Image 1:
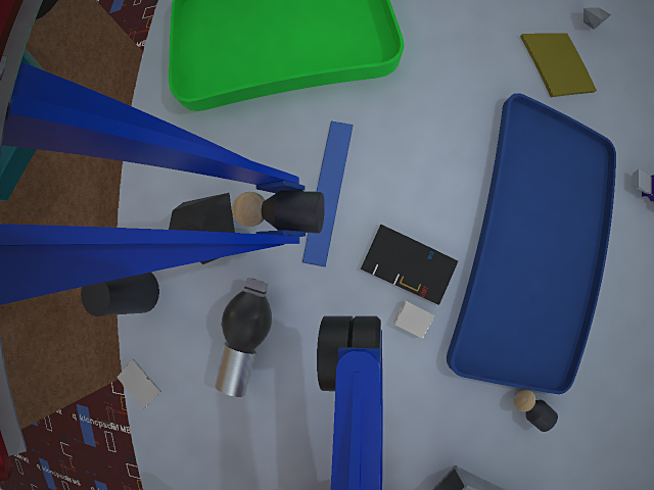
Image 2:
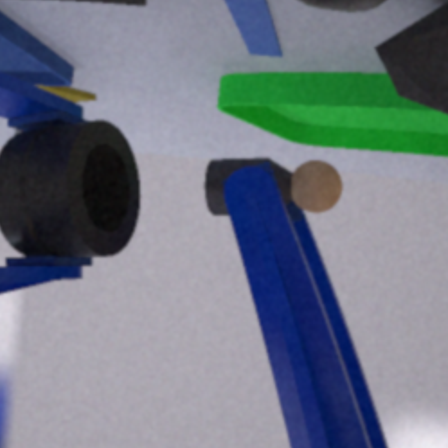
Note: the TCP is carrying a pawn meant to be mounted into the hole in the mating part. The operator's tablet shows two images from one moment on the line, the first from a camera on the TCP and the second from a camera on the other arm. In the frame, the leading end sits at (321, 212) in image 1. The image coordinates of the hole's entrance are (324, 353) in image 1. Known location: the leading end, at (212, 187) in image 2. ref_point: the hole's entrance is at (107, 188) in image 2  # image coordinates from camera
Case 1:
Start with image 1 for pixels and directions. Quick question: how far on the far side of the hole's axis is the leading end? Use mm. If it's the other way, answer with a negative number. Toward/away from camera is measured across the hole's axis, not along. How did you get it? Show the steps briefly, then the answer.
Image 1: leading end at (321, 212), hole at (324, 353)
Image 2: leading end at (212, 187), hole at (107, 188)
Let g be the gap along the axis, d the offset away from image 1's camera, and s the offset downward in image 1
s ≈ -61.6 mm
In image 1 it looks 3.6 mm out along the axis: 0.98 g - 0.17 d - 0.04 s = 3.6
In image 2 it looks 2.2 mm across the axis (down is positive): -1.0 d - 0.08 s = 2.2
Solving: g = 1.6 mm, d = 2.7 mm
So: 2.7
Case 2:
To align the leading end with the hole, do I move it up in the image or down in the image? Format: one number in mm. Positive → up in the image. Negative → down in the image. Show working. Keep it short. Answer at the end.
Leading end at (321, 212), hole at (324, 353)
Gap along the axis ≈ 1.9 mm
Pushed straight in, it lands at (325, 212)
Its miss has a component of 142.7 px up in the image
Scale that way ≈ 2.32 px/mm
Offset = 142.7 / 2.32 = 61.5 mm
So: -61.5
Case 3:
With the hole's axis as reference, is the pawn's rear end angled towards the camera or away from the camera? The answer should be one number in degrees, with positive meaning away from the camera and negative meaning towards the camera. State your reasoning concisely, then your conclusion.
Leading end at (321, 212)
30 mm back along its center line: (257, 209)
If it were straight, that would be at (257, 215)
The difference has a component of 0.9 px towards the camera
At about 0.88 px/mm, that's 0.9 / 0.88 = 1.0 mm
Its rear end leans asin(1.0 / 30) = 2° that way, so its leading end points away from the camera
So: -2
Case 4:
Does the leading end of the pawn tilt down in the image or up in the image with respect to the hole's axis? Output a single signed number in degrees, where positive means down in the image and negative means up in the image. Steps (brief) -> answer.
Leading end at (321, 212)
30 mm back along its center line: (257, 209)
If it were straight, that would be at (257, 215)
The difference has a component of 5.7 px up in the image
At about 2.11 px/mm, that's 5.7 / 2.11 = 2.7 mm
Its rear end leans asin(2.7 / 30) = 5° that way, so its leading end points down in the image
So: 5
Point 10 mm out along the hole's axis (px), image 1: (301, 352)
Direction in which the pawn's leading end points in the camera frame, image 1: [0.99, 0.08, -0.14]
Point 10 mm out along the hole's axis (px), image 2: (144, 185)
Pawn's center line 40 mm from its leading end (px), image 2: (335, 186)
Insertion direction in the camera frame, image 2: [-0.87, 0.00, 0.50]
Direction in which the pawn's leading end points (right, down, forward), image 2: [-0.91, -0.03, 0.42]
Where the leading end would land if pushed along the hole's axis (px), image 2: (207, 187)
